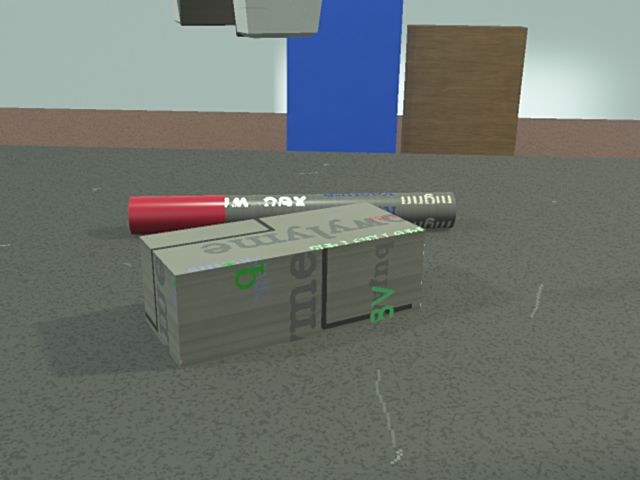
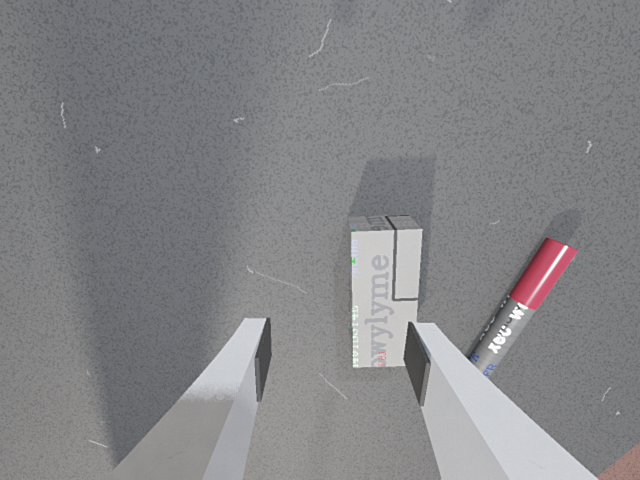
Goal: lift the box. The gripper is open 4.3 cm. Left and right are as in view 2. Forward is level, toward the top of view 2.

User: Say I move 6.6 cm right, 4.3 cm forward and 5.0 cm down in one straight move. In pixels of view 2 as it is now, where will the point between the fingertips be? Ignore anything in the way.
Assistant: (490, 180)

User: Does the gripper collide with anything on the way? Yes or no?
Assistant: No
